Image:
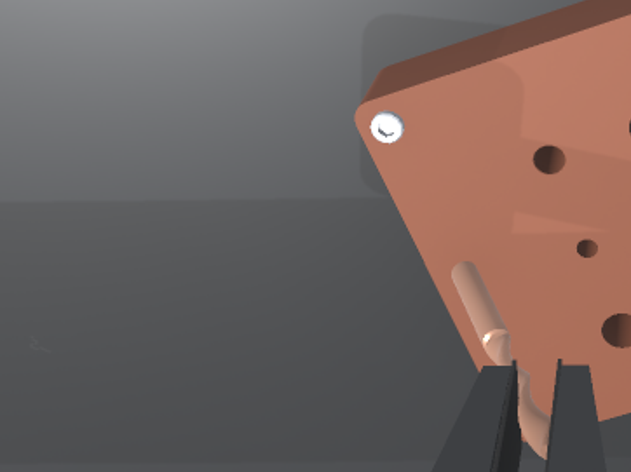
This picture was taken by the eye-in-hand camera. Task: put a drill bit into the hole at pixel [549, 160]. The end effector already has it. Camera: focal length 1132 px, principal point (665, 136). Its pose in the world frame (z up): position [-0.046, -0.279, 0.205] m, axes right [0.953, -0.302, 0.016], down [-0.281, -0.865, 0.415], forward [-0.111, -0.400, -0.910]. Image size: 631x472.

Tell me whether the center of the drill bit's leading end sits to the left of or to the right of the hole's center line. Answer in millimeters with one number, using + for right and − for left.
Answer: -10.8
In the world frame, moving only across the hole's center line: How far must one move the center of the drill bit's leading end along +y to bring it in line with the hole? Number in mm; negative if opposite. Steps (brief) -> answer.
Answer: Move right ≈ 10.8 mm, along [0.85, -0.53, 0.00]
Move to the far side ≈ -26.0 mm, along [-0.53, -0.85, 0.00]
y: 10.8 × -0.53 + -26.0 × -0.85 = 16.4 mm
Final answer: 16.4
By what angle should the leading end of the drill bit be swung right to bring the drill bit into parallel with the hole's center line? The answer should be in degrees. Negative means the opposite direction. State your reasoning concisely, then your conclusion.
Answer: Leading end at (463, 271)
50 mm back along its center line: (538, 427)
If it were straight, that would be at (415, 446)
The difference has a component of 115.8 px right
At about 6.67 px/mm, that's 115.8 / 6.67 = 17.4 mm
Its back end leans asin(17.4 / 50) = 20° that way, so its leading end points left
Final answer: 20
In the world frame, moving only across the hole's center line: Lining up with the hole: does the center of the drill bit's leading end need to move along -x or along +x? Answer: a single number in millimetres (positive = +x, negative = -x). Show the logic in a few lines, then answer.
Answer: Move right ≈ 10.8 mm, along [0.85, -0.53, 0.00]
Move to the far side ≈ -26.0 mm, along [-0.53, -0.85, 0.00]
x: 10.8 × 0.85 + -26.0 × -0.53 = 23.0 mm
Final answer: 23.0
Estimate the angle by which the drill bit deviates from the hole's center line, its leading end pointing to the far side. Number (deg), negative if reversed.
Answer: 6
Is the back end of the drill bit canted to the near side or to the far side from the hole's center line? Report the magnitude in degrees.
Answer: Near side, 6°
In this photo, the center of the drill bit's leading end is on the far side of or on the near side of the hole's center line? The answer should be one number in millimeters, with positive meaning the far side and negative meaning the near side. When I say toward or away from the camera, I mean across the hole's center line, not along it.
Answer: 26.0
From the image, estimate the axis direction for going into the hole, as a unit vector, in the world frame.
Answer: [0.00, 0.00, -1.00]
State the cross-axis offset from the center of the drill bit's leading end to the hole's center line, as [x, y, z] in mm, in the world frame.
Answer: [23.0, 16.2, 0.0]
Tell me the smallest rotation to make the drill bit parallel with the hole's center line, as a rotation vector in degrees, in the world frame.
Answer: [-6, -20, 0]
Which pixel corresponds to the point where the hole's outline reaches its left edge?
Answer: (534, 156)
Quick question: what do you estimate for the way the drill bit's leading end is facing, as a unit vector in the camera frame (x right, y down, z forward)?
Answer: [-0.38, -0.37, 0.85]
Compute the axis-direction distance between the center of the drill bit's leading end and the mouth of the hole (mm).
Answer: 1.9 mm
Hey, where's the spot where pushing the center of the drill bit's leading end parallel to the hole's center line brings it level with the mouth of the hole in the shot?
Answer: (465, 266)
